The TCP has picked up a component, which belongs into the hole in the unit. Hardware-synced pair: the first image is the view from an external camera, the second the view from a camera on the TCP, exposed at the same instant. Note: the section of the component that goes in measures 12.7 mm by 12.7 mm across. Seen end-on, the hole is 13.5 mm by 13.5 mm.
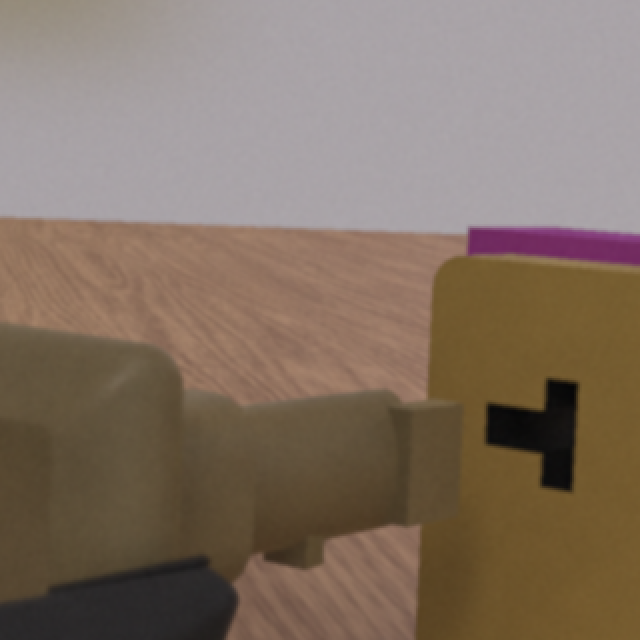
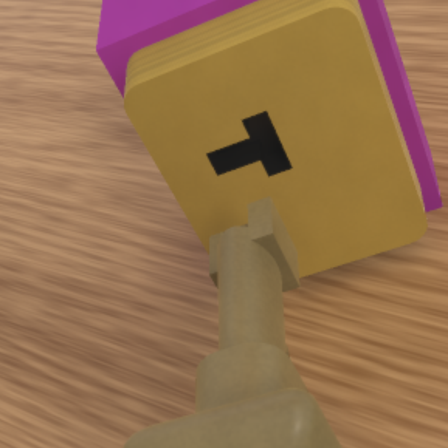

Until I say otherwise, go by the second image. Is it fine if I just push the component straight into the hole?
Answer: Yes. It's lined up and straight, so guide it straight in.
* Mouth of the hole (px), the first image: (530, 430)
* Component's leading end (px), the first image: (418, 451)
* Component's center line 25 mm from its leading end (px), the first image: (266, 477)
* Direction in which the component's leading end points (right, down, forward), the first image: [0.56, -0.04, 0.83]
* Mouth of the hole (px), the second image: (245, 152)
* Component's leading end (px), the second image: (248, 233)
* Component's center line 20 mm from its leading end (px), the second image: (251, 318)
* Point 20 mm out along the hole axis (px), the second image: (247, 224)
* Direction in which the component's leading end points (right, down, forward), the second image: [0.00, -0.79, 0.61]
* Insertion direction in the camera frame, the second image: [0.01, -0.79, 0.61]
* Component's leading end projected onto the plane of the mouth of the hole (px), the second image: (246, 154)
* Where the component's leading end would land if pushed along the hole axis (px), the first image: (529, 433)
